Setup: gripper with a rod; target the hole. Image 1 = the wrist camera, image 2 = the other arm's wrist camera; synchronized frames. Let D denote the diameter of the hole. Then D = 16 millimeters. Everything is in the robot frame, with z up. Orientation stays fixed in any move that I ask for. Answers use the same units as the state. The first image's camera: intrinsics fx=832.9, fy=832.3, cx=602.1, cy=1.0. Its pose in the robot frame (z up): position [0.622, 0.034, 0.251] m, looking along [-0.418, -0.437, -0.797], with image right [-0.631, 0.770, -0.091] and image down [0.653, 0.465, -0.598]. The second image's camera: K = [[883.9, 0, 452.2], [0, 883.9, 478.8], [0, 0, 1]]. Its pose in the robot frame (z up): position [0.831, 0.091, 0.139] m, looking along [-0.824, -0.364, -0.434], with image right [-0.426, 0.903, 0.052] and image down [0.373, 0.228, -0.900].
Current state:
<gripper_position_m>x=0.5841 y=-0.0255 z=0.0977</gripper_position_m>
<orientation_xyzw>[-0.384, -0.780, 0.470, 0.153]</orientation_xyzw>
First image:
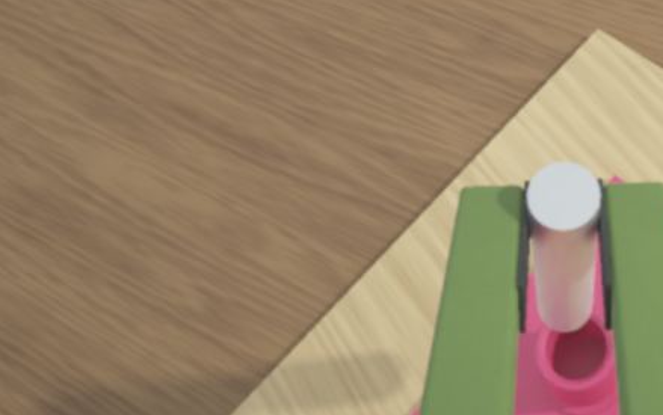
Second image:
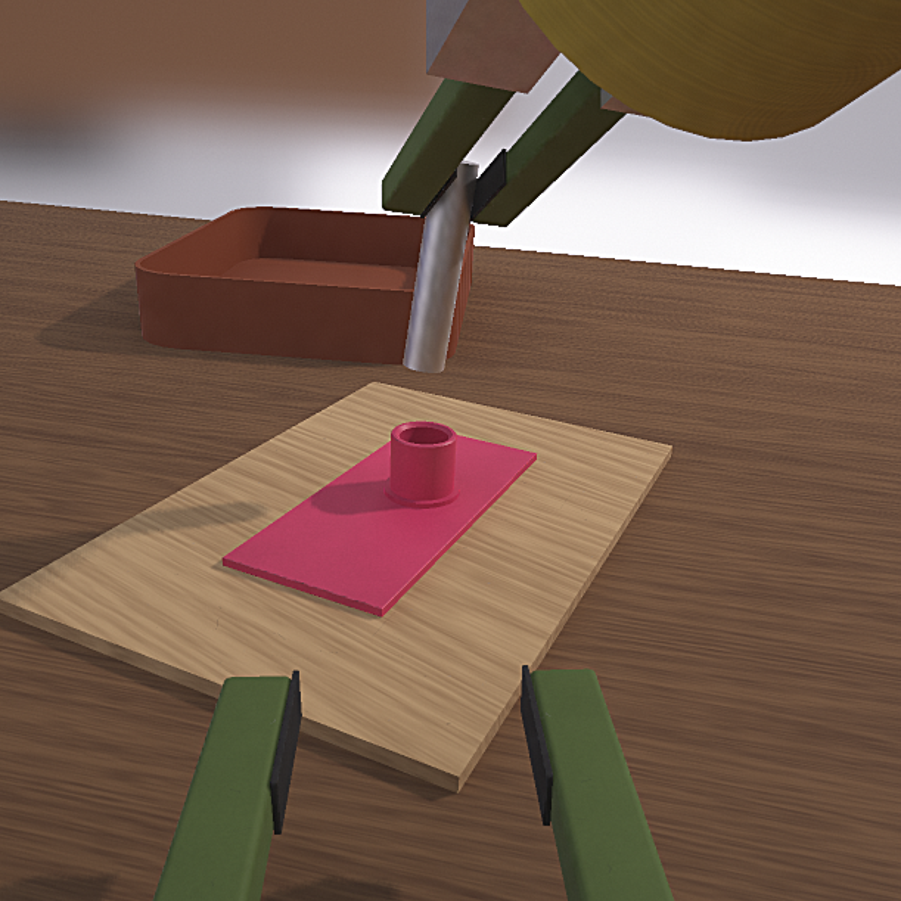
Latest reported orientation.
[-0.384, -0.780, 0.470, 0.153]
